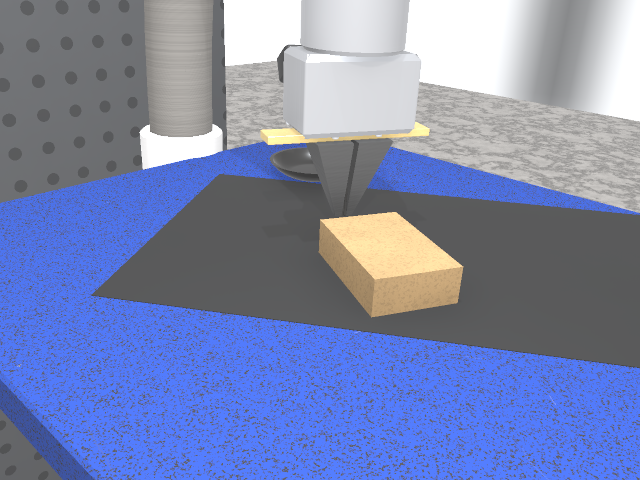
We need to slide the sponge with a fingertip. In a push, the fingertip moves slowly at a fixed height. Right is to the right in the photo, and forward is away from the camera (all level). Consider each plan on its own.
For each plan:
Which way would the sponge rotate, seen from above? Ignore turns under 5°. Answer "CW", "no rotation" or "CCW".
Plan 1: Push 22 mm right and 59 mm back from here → no rotation
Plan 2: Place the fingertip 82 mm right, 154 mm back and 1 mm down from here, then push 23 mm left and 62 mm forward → CCW
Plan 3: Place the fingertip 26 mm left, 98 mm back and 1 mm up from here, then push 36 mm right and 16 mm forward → no rotation
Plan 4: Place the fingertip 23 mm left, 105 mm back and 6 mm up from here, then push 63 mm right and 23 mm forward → CCW
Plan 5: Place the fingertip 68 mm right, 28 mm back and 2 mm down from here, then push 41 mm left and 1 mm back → CCW
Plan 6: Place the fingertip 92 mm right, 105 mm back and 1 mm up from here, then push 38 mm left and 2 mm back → CW
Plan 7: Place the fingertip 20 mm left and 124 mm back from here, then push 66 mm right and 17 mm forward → CCW
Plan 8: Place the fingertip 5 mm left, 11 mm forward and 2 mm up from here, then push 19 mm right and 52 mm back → no rotation
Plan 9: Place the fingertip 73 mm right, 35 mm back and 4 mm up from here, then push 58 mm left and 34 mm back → CCW
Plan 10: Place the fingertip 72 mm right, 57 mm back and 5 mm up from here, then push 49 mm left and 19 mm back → no rotation
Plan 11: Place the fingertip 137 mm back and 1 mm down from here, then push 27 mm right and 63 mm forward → CCW
